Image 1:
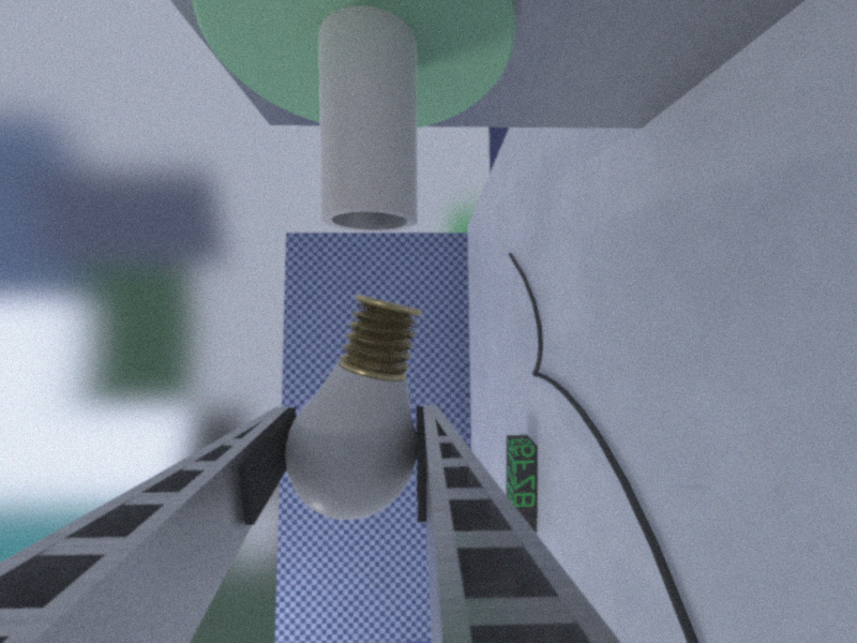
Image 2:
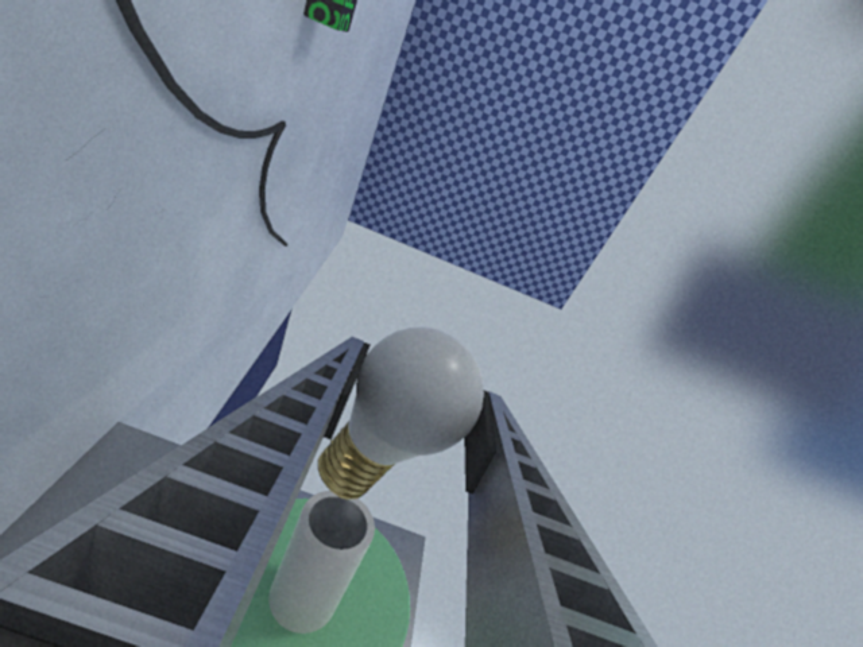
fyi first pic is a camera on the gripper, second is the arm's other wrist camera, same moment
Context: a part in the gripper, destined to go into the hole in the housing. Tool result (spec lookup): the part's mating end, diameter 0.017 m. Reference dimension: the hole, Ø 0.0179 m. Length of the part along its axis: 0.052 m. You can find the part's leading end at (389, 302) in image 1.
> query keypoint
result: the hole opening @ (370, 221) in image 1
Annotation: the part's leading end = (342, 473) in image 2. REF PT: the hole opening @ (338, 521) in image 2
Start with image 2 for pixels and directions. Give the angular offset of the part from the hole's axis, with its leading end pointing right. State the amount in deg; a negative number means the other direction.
-14
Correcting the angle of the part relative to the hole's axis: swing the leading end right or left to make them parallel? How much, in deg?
14 degrees right
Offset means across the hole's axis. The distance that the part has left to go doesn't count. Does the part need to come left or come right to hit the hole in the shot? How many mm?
Right, 4.5 mm
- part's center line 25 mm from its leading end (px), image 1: (364, 402)
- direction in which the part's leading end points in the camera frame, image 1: [0.25, -0.97, -0.04]
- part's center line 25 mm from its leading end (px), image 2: (393, 418)
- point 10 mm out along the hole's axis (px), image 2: (348, 499)
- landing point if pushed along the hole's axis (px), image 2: (323, 517)
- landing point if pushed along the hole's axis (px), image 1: (389, 221)
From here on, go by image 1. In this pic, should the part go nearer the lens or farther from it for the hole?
Farther
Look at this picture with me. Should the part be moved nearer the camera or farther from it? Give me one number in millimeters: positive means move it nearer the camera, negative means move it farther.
-0.7 mm
